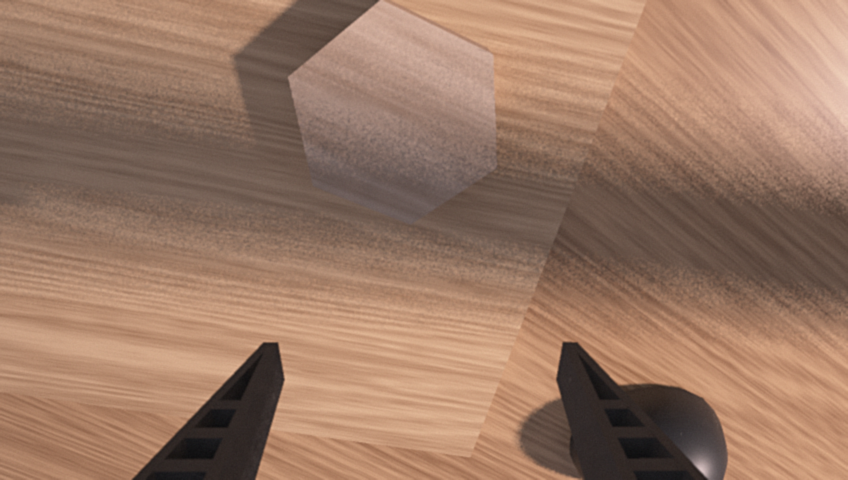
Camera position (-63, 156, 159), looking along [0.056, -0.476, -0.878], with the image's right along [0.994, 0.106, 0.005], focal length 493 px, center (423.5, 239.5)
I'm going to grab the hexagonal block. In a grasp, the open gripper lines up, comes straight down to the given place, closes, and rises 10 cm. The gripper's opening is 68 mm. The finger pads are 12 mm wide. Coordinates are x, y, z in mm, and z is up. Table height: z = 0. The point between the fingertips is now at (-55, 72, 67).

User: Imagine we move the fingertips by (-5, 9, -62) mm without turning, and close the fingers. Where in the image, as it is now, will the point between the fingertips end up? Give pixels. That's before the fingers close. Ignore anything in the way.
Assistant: (409, 215)

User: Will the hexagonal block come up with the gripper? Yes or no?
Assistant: No

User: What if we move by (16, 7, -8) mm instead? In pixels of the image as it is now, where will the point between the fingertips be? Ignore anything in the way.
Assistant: (484, 324)

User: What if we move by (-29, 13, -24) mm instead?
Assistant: (320, 255)

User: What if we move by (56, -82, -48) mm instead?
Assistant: (534, 439)

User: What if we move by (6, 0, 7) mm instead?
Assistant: (445, 382)
